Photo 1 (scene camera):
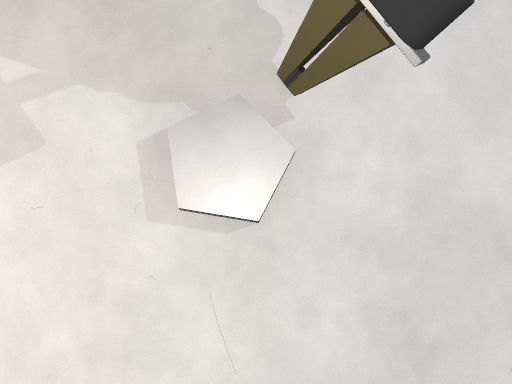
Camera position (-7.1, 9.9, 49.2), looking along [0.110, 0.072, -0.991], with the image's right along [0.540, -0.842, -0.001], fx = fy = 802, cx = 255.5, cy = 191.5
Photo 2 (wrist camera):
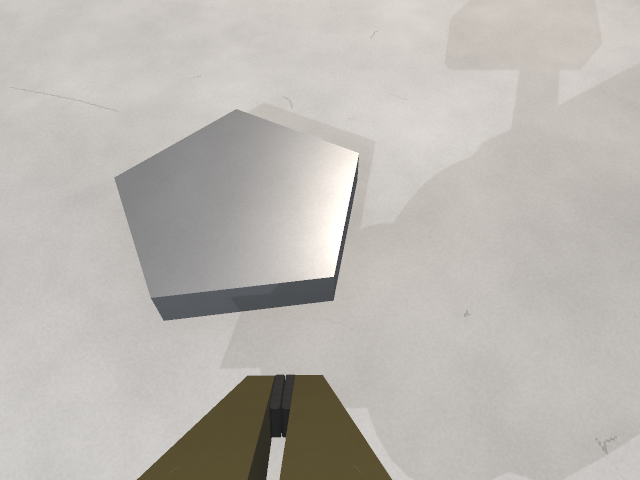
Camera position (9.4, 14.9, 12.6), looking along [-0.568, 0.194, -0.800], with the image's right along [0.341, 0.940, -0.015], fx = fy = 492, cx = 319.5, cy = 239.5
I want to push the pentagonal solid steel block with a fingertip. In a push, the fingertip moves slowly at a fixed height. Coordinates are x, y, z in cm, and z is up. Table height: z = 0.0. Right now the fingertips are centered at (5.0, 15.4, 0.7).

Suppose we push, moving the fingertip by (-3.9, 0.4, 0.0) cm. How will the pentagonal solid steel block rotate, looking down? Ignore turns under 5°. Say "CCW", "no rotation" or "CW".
no rotation

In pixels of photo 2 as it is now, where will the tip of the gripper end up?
(258, 262)

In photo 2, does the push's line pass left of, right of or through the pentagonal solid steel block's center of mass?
Through it
